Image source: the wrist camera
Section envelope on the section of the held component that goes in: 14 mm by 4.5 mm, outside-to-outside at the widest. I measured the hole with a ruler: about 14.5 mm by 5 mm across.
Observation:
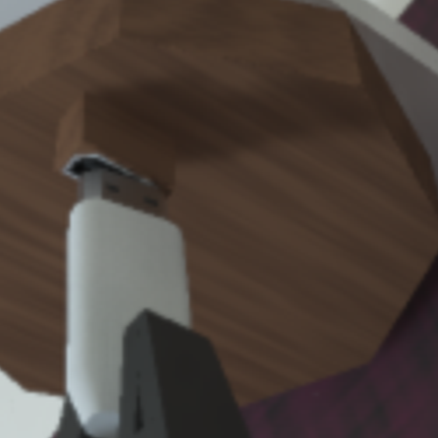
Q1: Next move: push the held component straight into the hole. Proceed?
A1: Not yet. Tilt the held component's rear end 3 degrees left and 6 degrees farther from the camera, pivoting on its tip. Turn it 10 degrees clockwise, as seen from its rear end. Shift the held component 1.5 mm left and 0.9 mm closer to the camera. Then slide it straight in.
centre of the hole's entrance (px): (115, 181)
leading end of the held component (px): (124, 188)
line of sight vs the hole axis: 44 degrees
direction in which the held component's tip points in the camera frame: [0.00, -0.66, 0.75]
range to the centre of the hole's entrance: 16.9 cm
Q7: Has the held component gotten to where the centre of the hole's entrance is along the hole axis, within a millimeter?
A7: yes
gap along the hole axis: 0.4 mm
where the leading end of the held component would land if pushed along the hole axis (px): (124, 186)
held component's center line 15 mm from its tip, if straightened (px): (121, 260)
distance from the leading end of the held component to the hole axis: 1.8 mm
